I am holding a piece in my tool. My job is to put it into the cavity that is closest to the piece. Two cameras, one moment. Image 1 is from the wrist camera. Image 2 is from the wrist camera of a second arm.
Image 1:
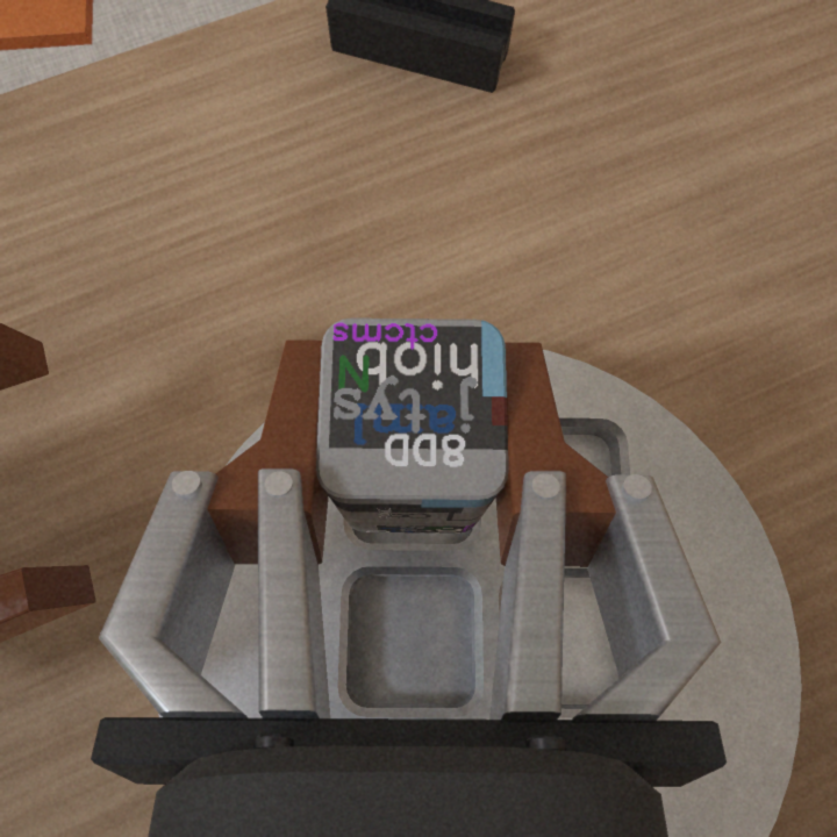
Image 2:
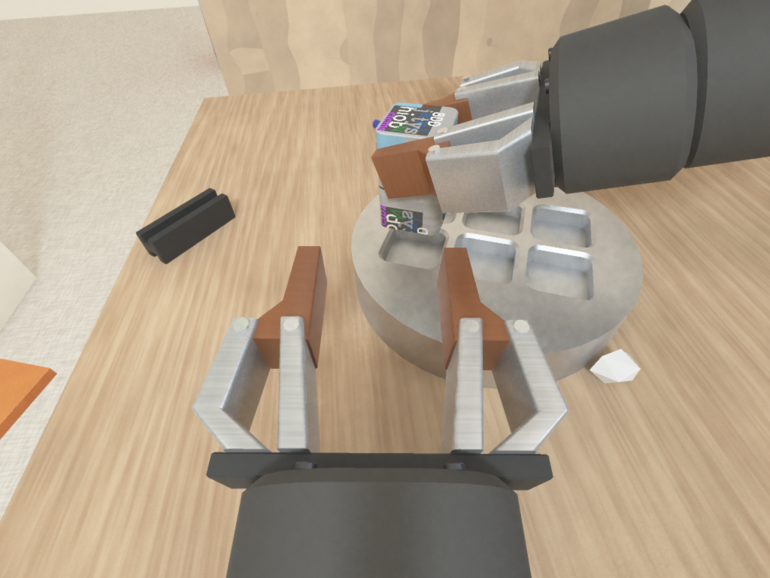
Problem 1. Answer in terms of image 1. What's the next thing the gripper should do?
It's lined up and straight, so push it straight in.
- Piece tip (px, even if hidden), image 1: x=412, y=465
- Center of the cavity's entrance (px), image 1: x=412, y=481
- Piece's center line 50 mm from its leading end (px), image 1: x=413, y=411
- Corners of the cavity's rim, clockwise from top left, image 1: x=353, y=422, x=472, y=423, x=474, y=543, x=350, y=542
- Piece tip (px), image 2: x=415, y=213
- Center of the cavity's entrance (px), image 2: x=414, y=244
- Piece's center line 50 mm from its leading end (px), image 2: x=417, y=128
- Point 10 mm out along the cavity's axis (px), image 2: x=414, y=231
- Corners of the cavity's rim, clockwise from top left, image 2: x=395, y=222, x=447, y=231, x=435, y=268, x=379, y=257
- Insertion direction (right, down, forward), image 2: [0.04, 0.67, 0.74]
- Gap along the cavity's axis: 22.8 mm
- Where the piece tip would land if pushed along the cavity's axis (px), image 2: x=414, y=244
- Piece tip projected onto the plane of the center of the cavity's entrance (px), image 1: x=412, y=482
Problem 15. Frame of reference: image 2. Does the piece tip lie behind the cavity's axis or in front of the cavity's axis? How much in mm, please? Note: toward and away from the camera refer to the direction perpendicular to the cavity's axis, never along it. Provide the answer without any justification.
In front, 0.2 mm
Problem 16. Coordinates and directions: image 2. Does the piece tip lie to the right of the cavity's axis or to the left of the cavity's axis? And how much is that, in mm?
Right, 0.1 mm
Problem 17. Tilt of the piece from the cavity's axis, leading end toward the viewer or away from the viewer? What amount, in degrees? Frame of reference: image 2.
0 degrees
